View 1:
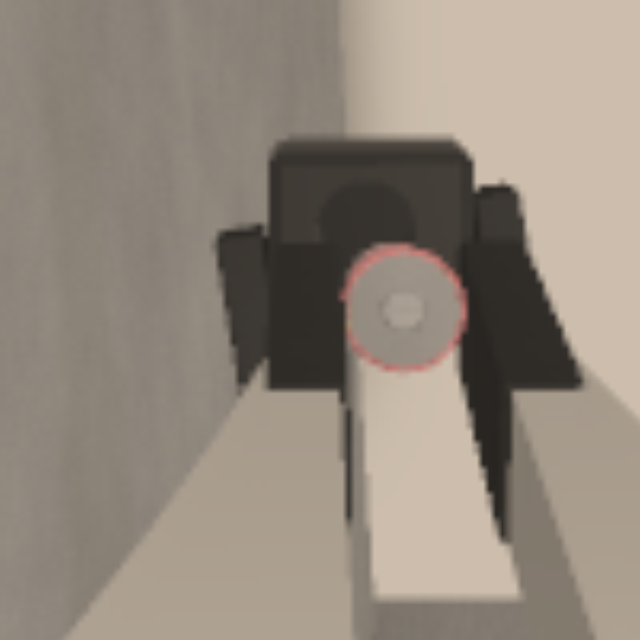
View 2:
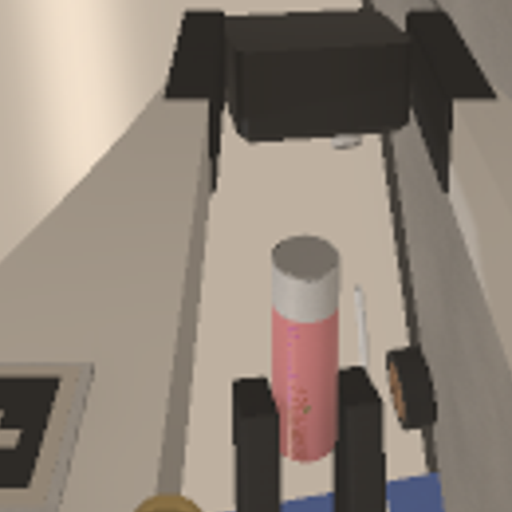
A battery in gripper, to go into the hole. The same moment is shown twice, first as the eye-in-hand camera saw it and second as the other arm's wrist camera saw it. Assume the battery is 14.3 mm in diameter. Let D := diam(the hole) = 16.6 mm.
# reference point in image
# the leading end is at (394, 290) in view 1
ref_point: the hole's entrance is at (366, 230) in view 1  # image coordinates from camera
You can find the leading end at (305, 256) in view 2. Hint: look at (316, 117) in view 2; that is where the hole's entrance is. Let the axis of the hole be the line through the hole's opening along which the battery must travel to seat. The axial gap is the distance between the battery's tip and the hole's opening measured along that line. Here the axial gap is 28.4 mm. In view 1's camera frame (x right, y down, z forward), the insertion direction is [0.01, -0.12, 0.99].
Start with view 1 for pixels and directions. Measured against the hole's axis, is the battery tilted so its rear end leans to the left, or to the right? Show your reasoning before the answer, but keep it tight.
Leading end at (394, 290)
50 mm back along its center line: (403, 310)
If it were straight, that would be at (416, 384)
The difference has a component of 12.9 px to the left
At about 8.77 px/mm, that's 12.9 / 8.77 = 1.5 mm
Its rear end leans asin(1.5 / 50) = 2° that way, so its leading end points to the right
So: left
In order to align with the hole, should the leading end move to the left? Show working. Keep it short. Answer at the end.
Leading end at (394, 290), hole at (366, 230)
Gap along the axis ≈ 28.4 mm
Pushed straight in, it lands at (385, 254)
Its miss has a component of 19.0 px to the right
Scale that way ≈ 6.05 px/mm
Offset = 19.0 / 6.05 = 3.1 mm
So: yes
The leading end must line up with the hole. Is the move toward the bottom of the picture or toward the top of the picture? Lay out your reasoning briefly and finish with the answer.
Leading end at (394, 290), hole at (366, 230)
Gap along the axis ≈ 28.4 mm
Pushed straight in, it lands at (385, 254)
Its miss has a component of 23.8 px toward the bottom of the picture
Scale that way ≈ 5.96 px/mm
Offset = 23.8 / 5.96 = 4.0 mm
So: up
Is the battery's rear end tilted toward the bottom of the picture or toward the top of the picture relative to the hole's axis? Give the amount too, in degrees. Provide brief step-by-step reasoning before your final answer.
Leading end at (394, 290)
50 mm back along its center line: (403, 310)
If it were straight, that would be at (416, 384)
The difference has a component of 72.3 px toward the top of the picture
At about 8.56 px/mm, that's 72.3 / 8.56 = 8.4 mm
Its rear end leans asin(8.4 / 50) = 10° that way, so its leading end points toward the bottom of the picture
So: up, 10 degrees
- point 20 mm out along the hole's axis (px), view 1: (371, 253)
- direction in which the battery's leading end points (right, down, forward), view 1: [0.04, 0.05, 1.00]
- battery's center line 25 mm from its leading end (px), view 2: (304, 350)
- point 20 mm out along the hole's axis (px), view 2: (316, 208)
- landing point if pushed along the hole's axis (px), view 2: (305, 125)
